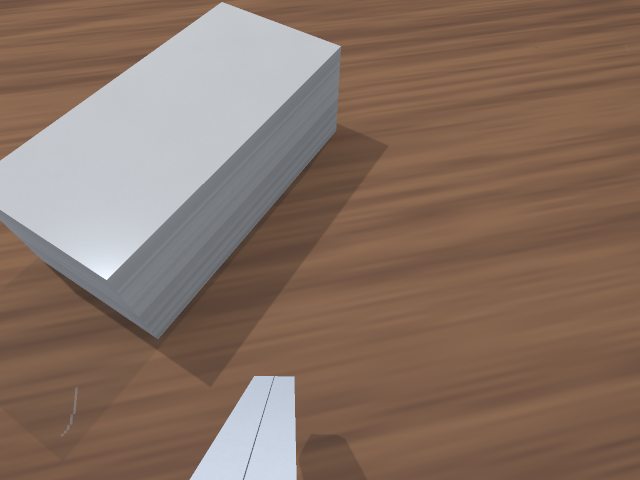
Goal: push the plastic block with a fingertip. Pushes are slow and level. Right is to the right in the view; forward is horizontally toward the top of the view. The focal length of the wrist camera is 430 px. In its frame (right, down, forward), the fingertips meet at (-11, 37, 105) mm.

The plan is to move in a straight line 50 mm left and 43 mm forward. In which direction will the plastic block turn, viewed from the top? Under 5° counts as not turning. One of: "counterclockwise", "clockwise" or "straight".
clockwise

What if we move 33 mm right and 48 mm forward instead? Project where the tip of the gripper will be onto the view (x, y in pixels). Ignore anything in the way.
(393, 230)

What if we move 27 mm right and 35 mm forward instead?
(375, 268)

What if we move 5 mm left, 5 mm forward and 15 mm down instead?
(262, 387)
